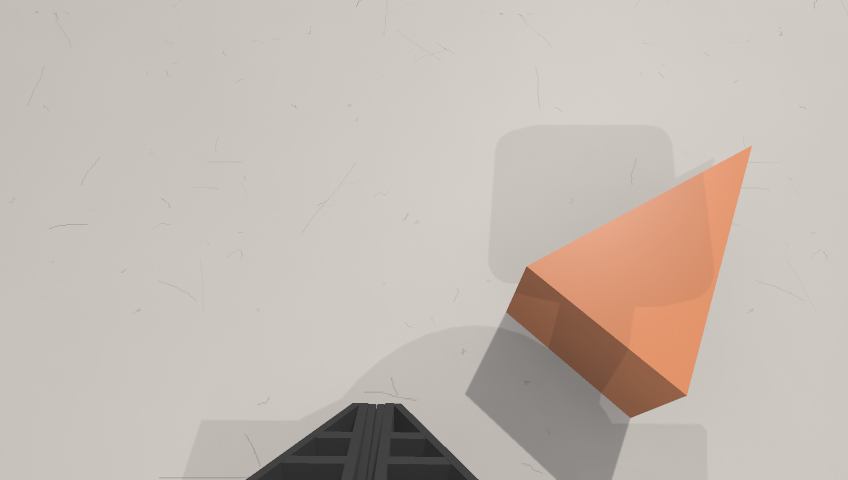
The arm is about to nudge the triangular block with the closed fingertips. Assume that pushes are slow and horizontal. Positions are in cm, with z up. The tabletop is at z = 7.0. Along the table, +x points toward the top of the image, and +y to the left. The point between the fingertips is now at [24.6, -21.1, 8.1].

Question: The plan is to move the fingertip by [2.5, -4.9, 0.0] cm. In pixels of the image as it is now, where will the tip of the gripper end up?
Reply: [581, 313]

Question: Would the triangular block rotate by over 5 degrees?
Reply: No.
